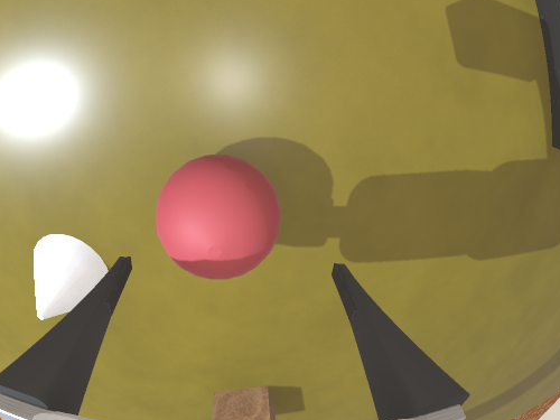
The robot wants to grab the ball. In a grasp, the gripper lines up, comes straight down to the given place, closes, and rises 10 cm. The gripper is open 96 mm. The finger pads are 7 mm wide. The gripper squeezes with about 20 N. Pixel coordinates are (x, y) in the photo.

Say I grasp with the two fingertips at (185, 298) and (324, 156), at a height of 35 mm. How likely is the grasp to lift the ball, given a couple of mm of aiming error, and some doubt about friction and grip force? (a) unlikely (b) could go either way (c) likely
b
